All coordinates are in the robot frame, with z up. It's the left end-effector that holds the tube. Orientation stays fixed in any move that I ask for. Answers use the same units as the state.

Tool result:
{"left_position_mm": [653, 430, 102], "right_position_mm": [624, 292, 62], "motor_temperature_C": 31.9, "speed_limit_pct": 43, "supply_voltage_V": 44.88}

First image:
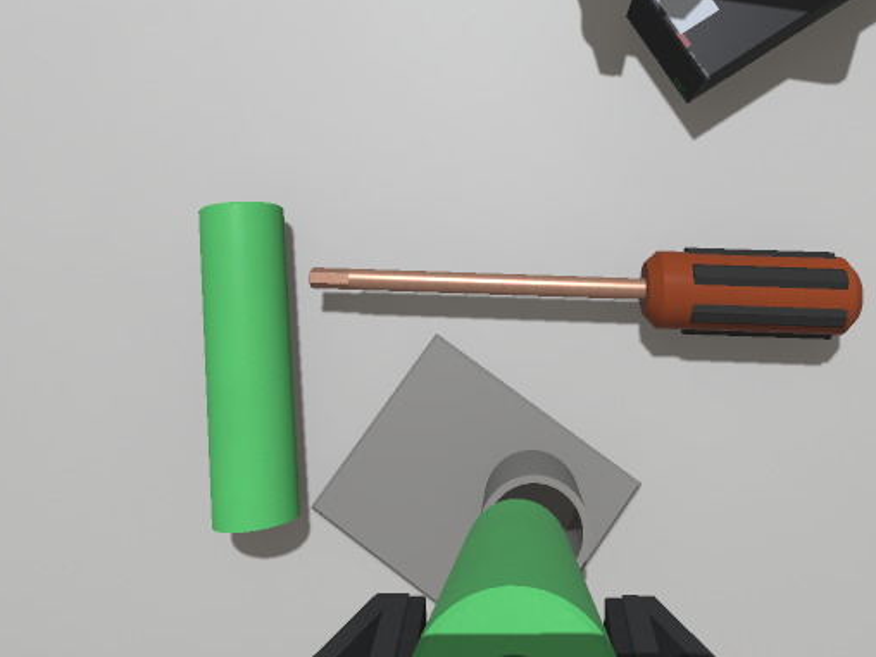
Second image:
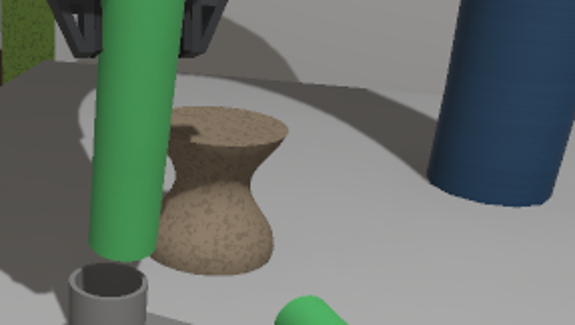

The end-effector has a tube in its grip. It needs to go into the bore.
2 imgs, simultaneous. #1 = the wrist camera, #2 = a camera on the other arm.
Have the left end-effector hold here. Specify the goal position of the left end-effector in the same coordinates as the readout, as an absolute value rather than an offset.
[653, 430, 102]
